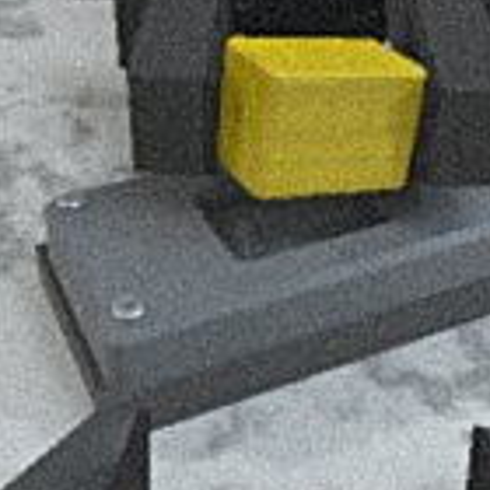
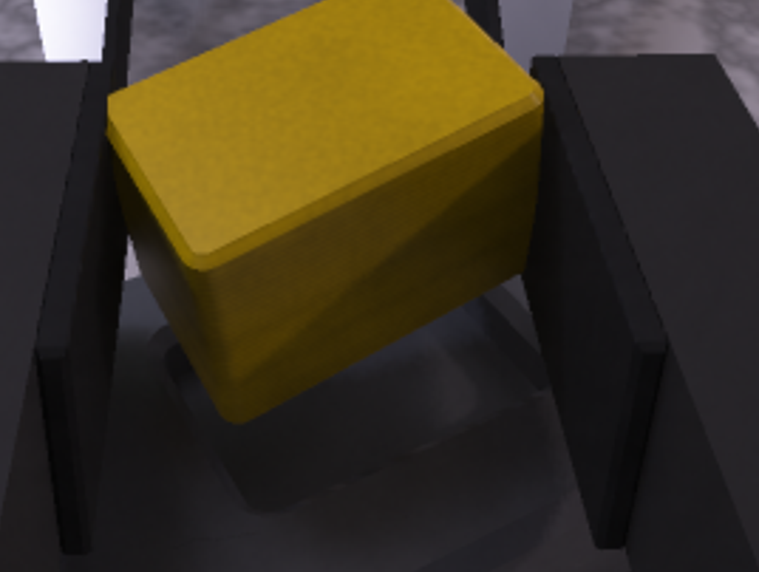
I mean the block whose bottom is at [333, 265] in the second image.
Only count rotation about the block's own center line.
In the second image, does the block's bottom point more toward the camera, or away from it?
Away

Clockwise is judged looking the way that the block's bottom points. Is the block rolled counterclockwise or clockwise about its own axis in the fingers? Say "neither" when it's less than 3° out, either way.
Counterclockwise

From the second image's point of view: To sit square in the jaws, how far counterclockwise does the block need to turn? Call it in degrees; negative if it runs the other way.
-27.2

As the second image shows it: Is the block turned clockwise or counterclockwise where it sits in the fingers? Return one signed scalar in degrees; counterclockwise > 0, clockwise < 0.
27.2

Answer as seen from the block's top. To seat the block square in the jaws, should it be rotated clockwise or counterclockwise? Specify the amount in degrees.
27.2° clockwise
